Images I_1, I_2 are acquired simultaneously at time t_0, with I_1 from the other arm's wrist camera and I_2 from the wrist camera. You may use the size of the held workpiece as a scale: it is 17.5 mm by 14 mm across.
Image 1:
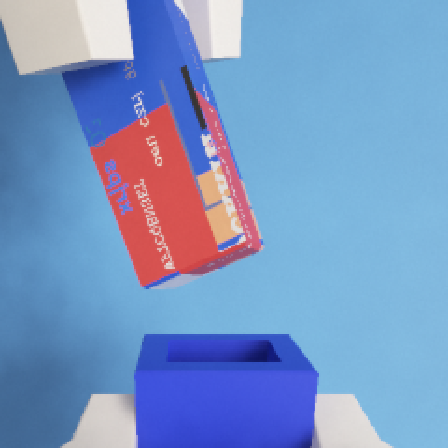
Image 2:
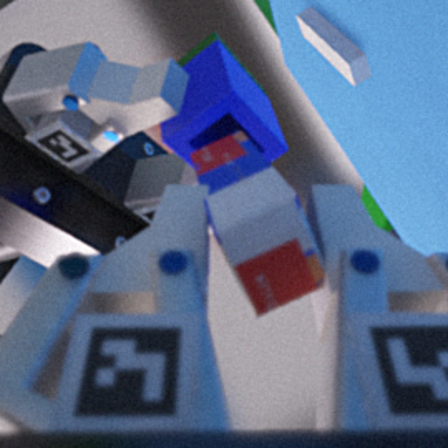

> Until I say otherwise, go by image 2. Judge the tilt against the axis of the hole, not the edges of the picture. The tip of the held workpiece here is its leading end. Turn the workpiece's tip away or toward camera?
toward
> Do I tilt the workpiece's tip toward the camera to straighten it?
Yes.
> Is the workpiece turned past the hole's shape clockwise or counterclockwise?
clockwise
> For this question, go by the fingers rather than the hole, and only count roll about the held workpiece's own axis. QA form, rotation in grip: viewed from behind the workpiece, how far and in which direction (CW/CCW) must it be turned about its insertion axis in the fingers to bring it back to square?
23° CW
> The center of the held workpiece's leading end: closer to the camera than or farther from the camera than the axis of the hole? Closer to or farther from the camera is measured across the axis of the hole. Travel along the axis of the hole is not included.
Closer
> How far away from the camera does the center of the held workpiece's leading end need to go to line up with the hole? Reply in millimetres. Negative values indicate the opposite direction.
2.5
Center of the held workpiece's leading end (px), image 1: [206, 269]
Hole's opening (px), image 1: [221, 350]
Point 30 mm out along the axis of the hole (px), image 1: [227, 151]
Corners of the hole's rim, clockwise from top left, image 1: [168, 339], [268, 339], [282, 362], [167, 362]
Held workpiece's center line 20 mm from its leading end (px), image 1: [161, 144]
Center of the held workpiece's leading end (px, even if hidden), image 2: [228, 172]
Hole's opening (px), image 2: [227, 146]
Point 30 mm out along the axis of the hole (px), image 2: [247, 224]
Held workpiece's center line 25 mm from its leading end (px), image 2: [244, 202]
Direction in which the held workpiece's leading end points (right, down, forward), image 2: [-0.13, -0.33, 0.94]
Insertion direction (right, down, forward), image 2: [-0.15, -0.70, 0.70]
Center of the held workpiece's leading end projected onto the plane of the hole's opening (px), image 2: [221, 140]
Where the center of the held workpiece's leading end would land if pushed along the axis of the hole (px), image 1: [204, 350]
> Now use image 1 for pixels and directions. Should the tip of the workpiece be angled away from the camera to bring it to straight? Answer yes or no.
yes
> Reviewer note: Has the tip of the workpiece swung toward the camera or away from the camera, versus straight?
The tip has swung 15° toward the camera.
